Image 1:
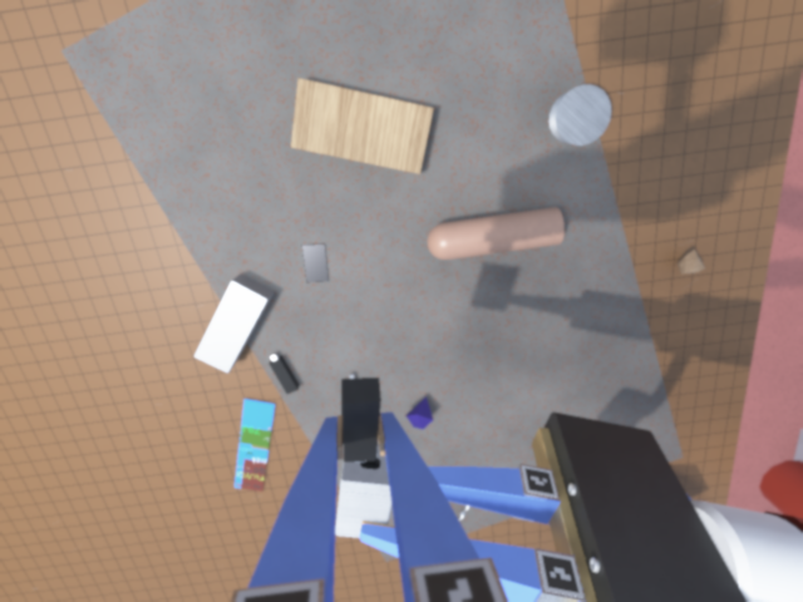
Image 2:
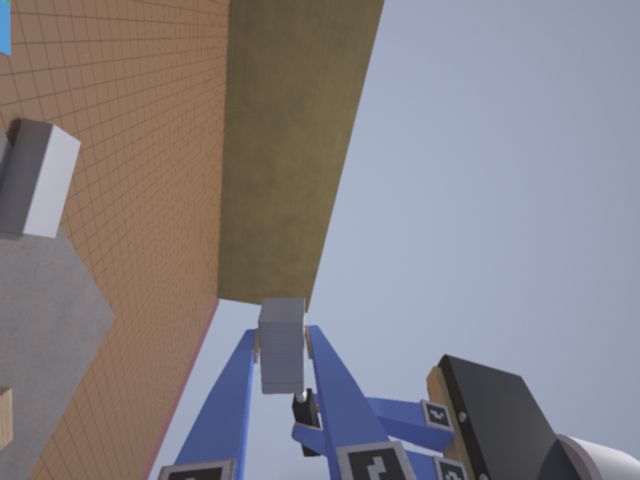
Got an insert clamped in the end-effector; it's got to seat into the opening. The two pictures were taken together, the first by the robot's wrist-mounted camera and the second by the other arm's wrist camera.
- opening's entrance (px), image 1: [370, 462]
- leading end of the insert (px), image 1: [359, 456]
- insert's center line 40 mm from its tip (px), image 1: [360, 392]
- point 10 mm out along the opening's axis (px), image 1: [373, 446]
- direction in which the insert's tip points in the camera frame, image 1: [-0.08, 0.76, 0.64]
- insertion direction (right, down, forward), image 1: [-0.14, 0.85, 0.50]
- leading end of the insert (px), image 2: [300, 390]
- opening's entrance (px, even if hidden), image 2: [284, 377]
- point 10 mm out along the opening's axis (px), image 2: [285, 394]
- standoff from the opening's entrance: 12.1 mm
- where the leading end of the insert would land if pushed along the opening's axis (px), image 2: [299, 370]
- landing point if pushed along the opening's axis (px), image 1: [356, 476]
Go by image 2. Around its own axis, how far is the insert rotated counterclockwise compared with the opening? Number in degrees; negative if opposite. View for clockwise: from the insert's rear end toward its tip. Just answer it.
+8
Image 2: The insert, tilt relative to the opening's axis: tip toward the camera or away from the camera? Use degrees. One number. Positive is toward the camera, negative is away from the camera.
+3
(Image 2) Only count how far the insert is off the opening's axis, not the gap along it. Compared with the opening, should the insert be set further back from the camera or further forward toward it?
Further forward
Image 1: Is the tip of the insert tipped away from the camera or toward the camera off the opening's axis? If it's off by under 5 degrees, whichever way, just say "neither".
away
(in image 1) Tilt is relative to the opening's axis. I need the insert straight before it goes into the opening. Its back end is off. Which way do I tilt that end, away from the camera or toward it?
Away from the camera.
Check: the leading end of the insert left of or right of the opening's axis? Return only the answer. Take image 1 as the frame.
left
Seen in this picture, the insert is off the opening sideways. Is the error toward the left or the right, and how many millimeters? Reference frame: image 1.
Toward the left, 4.7 mm
